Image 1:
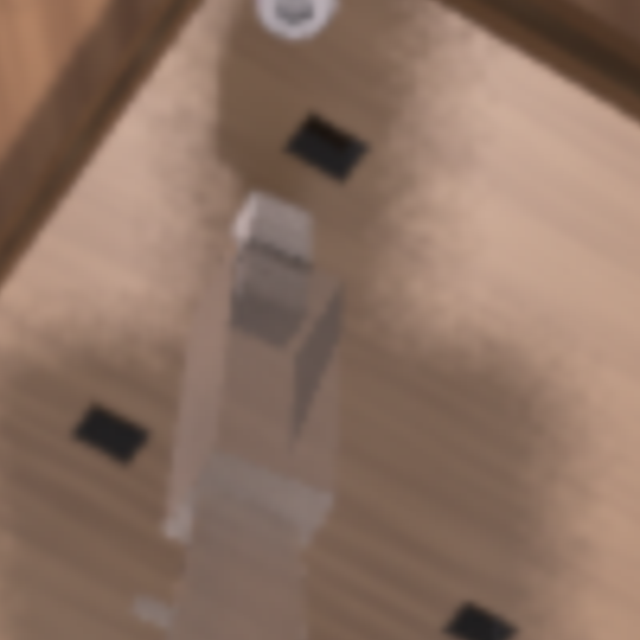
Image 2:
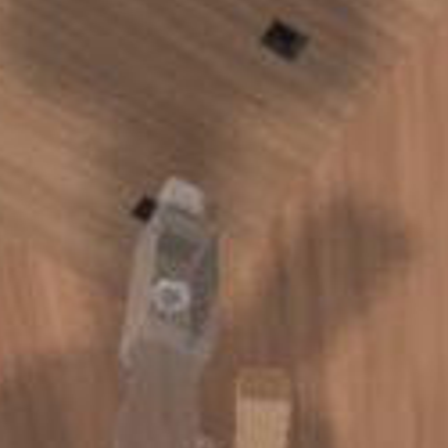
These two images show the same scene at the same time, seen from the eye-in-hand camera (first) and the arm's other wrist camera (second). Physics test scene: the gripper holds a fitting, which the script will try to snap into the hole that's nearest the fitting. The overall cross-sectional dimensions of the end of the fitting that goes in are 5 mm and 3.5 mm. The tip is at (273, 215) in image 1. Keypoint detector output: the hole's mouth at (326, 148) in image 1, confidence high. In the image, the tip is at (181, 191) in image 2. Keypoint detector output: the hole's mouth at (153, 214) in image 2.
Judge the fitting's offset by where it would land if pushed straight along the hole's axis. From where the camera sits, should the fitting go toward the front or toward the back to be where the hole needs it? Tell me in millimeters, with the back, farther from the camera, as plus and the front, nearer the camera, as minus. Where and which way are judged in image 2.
+5 mm
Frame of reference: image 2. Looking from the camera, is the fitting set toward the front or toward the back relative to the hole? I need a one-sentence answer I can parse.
It is set toward the front.
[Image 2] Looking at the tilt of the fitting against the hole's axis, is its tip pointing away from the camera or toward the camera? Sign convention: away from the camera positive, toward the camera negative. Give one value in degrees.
1
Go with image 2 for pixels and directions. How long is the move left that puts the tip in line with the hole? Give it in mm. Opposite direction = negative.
4
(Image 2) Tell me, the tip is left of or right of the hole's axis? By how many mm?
4 mm right
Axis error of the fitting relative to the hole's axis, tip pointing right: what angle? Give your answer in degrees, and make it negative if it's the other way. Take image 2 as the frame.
0
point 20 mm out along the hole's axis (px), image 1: (318, 288)
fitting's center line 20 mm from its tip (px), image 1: (261, 367)
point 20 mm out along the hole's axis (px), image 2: (144, 299)
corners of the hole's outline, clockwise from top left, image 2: (144, 194), (178, 213), (162, 233), (129, 214)
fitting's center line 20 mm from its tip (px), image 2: (174, 273)
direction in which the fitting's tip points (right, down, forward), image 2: [0.01, -0.42, 0.91]
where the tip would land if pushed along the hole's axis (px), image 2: (182, 184)
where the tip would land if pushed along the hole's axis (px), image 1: (274, 203)
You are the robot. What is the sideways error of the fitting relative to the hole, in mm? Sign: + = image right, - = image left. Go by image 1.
-4 mm
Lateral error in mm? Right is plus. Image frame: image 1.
-4 mm
